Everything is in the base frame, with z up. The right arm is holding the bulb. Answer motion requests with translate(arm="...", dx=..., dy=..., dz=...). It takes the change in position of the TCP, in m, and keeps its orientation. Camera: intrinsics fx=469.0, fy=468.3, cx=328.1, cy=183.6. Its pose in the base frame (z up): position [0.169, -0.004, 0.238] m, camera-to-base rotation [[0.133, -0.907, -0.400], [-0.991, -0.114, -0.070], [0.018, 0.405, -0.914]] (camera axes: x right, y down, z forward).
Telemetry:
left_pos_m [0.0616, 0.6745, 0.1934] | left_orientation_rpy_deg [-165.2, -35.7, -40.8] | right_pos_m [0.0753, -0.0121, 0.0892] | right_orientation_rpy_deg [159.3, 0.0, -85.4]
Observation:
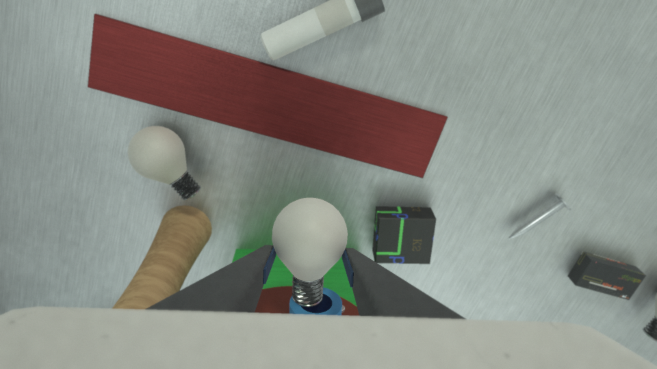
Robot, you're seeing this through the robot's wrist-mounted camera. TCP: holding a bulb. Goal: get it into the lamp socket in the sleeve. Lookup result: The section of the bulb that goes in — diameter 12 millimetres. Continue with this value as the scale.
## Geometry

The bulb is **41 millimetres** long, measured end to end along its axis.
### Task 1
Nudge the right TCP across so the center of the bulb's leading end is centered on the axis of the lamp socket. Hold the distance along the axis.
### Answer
translate(arm="right", dx=0.0003, dy=-0.0034, dz=0.0024)

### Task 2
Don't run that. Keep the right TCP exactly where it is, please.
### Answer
translate(arm="right", dx=0.0000, dy=0.0000, dz=0.0000)
